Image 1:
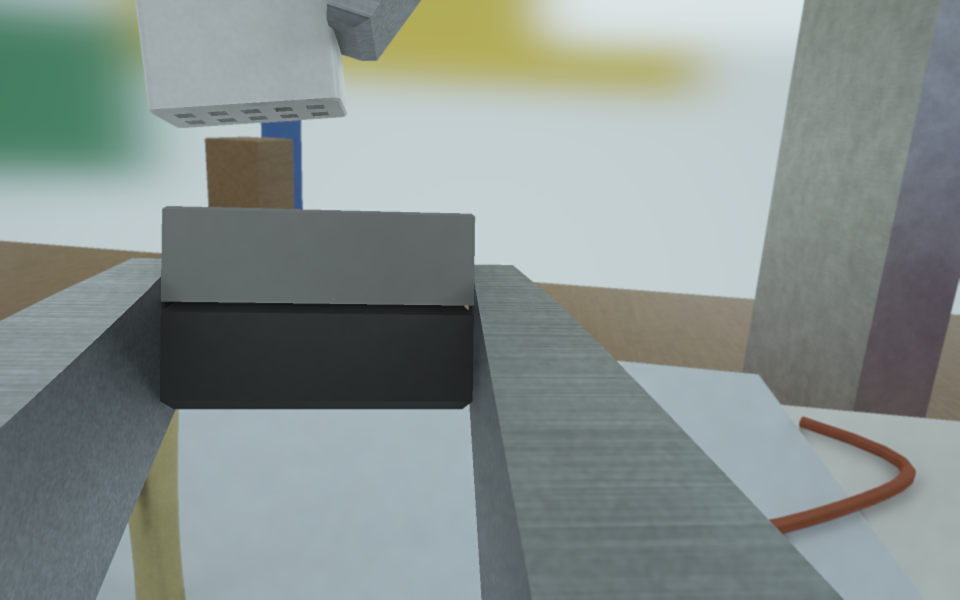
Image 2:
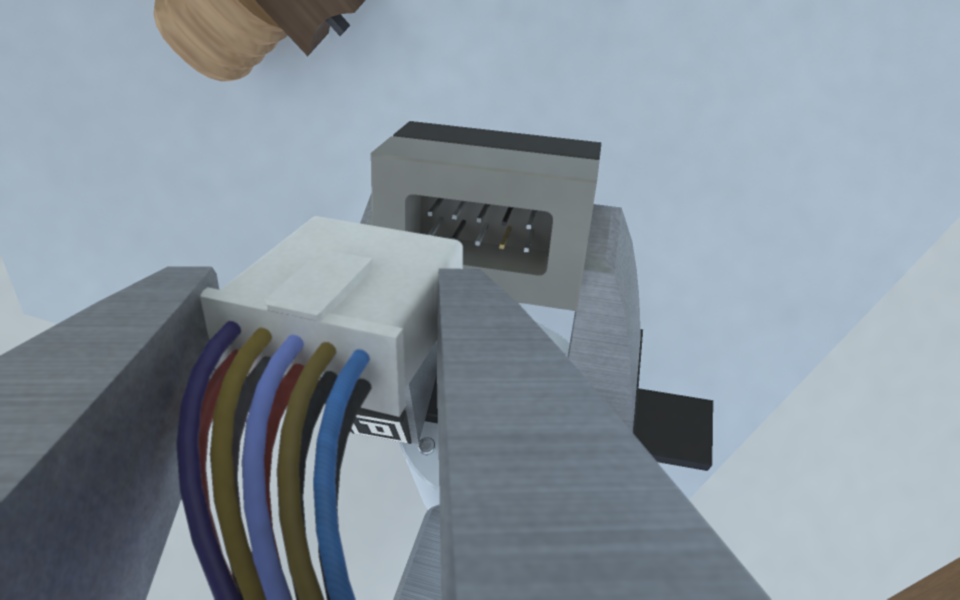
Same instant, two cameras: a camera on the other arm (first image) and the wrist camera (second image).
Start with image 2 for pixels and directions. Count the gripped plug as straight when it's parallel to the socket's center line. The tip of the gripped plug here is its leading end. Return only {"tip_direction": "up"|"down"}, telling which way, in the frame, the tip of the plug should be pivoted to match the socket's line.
{"tip_direction": "down"}
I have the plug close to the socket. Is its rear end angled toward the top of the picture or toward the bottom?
Bottom
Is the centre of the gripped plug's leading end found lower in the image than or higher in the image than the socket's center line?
higher
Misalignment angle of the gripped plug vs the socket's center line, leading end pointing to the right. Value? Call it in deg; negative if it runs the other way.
6.4
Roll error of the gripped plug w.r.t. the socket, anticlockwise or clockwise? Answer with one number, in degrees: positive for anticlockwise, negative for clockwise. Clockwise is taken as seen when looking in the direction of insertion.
1.0
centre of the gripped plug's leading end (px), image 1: (254, 114)
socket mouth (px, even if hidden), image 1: (335, 220)
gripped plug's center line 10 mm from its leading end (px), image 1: (246, 39)
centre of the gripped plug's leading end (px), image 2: (386, 259)
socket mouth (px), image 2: (476, 235)
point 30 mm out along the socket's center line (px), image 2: (430, 326)
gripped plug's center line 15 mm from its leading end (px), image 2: (339, 311)
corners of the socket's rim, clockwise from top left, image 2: (405, 193), (554, 212), (546, 276), (404, 256)
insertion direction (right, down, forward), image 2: [0.19, -0.47, 0.86]
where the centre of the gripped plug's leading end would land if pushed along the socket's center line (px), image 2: (412, 225)
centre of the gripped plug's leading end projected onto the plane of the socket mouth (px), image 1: (253, 218)
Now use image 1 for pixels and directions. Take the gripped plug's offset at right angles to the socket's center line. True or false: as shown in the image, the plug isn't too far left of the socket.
False
